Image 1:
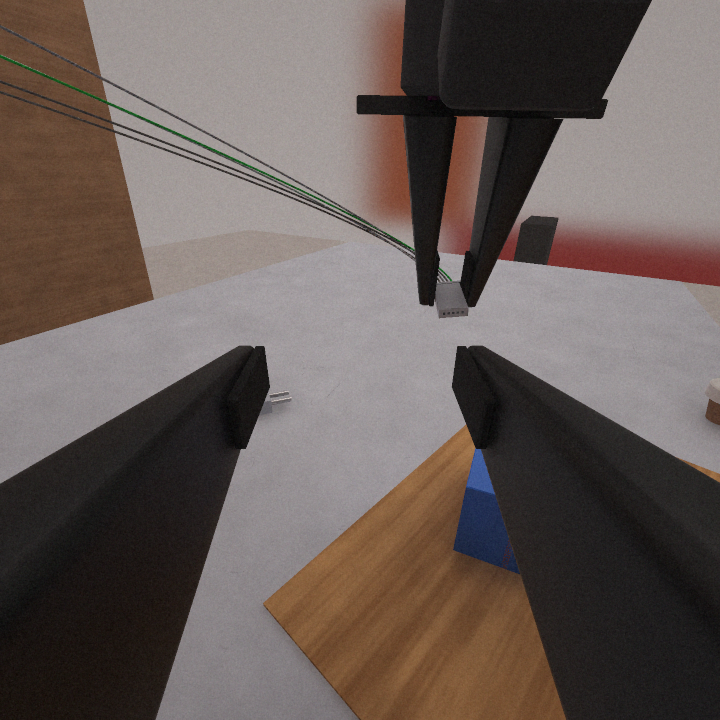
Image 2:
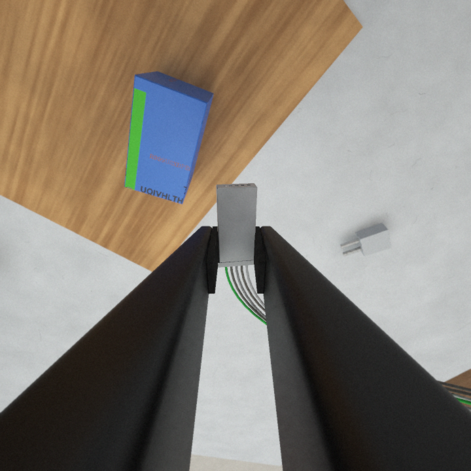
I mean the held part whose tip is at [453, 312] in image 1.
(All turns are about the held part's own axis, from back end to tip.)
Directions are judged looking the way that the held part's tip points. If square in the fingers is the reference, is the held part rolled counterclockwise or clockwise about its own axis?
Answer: Clockwise
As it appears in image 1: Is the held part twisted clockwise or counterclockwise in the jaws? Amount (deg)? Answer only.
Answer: Counterclockwise, 8.2 degrees
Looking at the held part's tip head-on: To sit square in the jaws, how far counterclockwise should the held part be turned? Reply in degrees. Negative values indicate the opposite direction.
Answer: -8.2
